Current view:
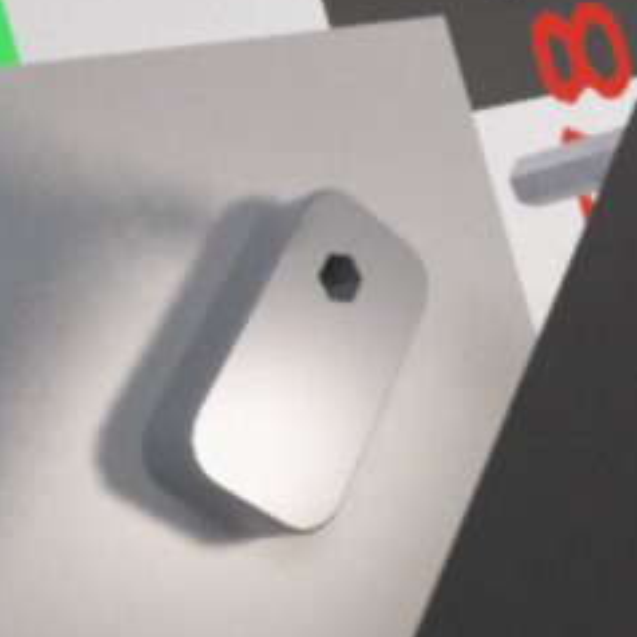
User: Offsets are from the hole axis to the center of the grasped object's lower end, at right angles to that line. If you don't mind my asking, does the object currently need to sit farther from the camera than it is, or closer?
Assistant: closer
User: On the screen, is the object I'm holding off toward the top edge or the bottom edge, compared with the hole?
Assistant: top
